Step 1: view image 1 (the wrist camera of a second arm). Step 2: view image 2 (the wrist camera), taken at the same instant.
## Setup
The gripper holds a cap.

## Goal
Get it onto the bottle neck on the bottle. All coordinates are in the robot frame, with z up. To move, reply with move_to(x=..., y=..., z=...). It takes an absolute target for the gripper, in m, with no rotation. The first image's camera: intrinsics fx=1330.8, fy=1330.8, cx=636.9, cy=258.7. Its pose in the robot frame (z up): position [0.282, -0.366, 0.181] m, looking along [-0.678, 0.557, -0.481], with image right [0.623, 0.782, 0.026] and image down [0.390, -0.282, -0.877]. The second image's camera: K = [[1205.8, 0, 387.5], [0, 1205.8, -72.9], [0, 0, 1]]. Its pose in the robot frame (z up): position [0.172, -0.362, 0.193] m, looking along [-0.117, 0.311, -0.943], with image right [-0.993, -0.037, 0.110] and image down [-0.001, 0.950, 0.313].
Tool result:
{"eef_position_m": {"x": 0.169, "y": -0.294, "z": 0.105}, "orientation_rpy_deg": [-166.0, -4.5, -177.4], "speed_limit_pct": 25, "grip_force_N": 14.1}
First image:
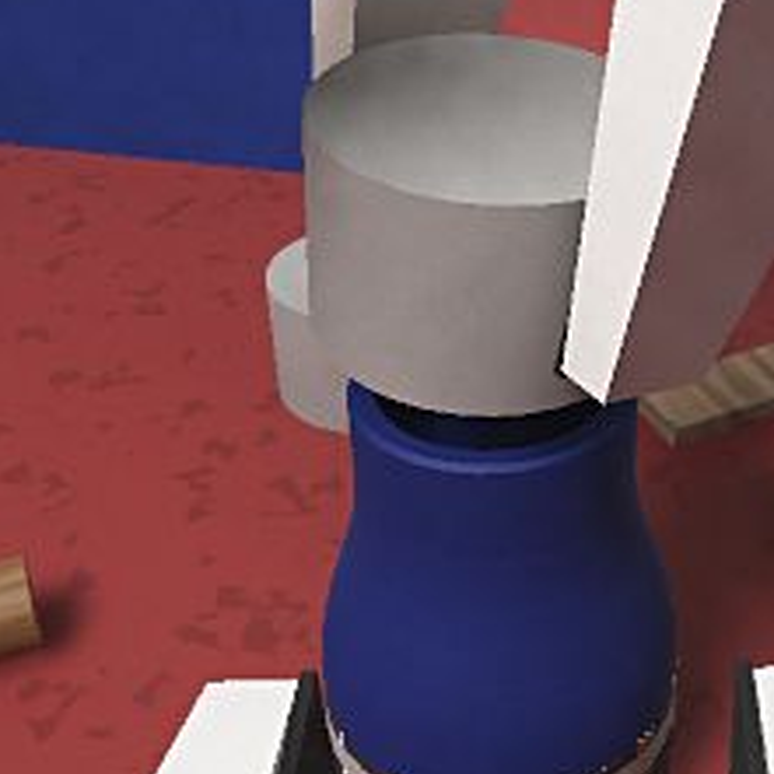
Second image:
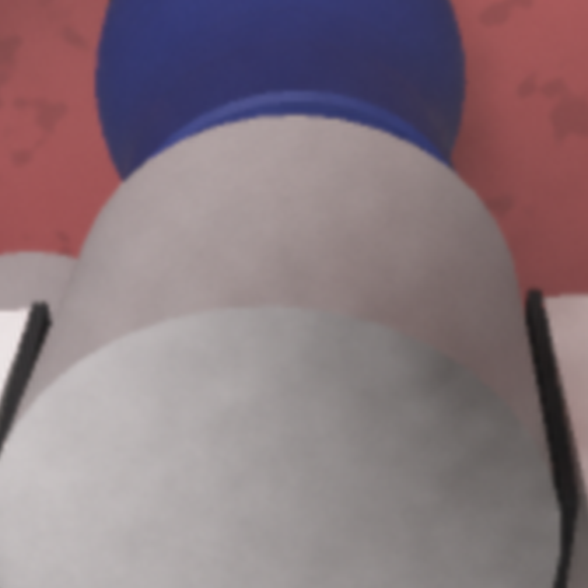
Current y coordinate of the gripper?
-0.294
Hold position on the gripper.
move_to(x=0.169, y=-0.294, z=0.105)
